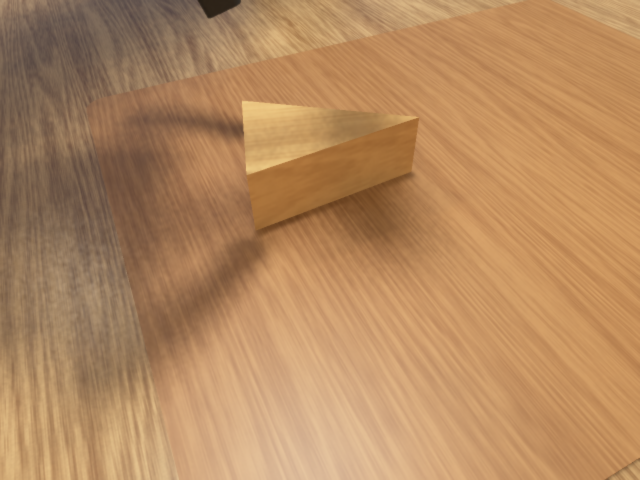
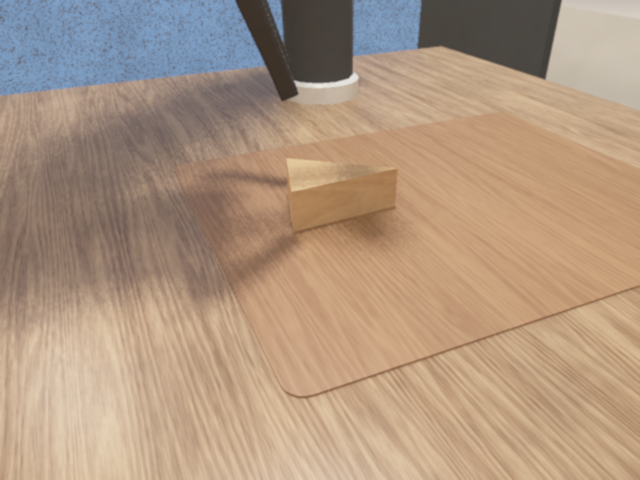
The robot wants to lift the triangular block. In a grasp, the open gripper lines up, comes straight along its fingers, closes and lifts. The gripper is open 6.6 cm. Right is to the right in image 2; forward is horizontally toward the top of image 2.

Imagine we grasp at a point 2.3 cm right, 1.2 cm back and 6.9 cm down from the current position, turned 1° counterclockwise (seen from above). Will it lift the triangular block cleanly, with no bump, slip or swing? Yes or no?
Yes
